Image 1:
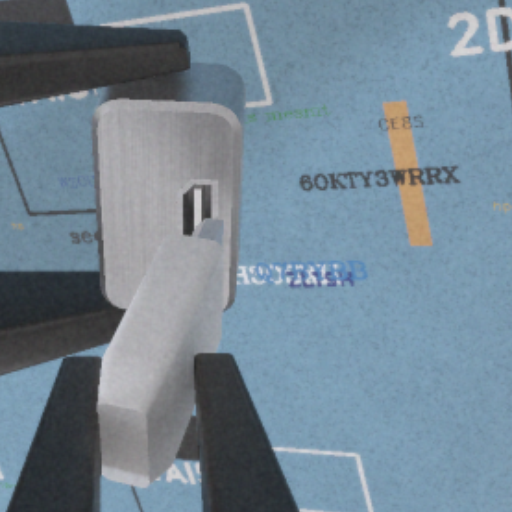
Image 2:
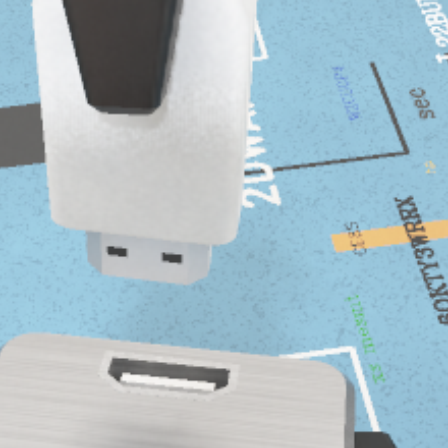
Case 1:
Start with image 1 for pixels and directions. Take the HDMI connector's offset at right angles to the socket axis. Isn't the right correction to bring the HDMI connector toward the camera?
No

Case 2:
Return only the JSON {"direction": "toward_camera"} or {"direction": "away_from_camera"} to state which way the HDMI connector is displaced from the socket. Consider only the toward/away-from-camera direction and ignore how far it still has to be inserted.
{"direction": "toward_camera"}

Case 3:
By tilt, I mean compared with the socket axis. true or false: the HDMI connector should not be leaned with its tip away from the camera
false

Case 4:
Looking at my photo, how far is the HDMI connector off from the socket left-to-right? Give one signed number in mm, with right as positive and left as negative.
+2.8 mm

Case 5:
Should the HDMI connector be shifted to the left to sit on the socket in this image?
Yes

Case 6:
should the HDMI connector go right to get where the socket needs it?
no

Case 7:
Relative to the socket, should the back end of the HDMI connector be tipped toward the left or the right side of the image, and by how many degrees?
Toward the right side, 10 degrees

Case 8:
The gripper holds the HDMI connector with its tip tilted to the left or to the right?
The tip is tilted to the right.

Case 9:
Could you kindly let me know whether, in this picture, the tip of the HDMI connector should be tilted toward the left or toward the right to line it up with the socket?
The tip should be tilted toward the left.
